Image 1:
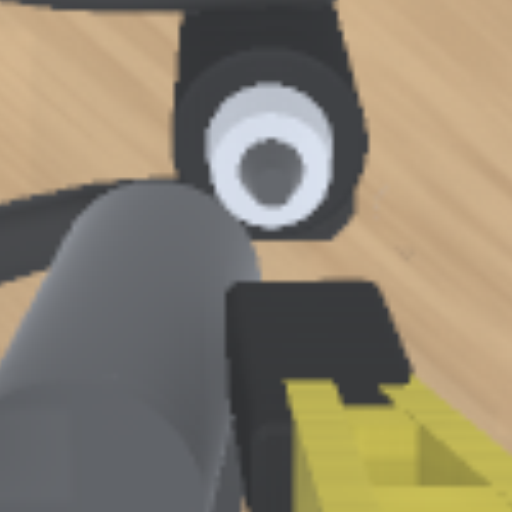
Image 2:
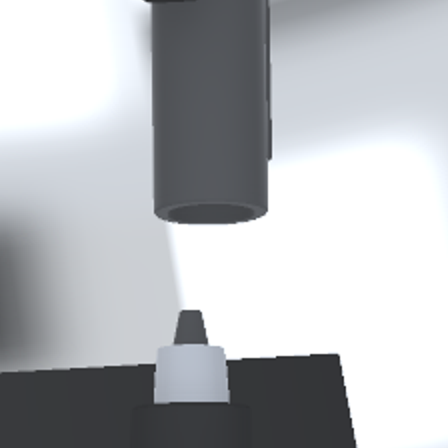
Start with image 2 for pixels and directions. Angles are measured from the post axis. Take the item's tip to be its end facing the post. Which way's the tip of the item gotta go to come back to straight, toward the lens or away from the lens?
Toward
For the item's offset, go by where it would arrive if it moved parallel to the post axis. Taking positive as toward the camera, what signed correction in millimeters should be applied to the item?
-10 mm
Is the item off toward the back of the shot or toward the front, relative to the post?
Toward the front
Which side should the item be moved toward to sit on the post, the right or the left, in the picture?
left
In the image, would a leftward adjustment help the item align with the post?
Yes
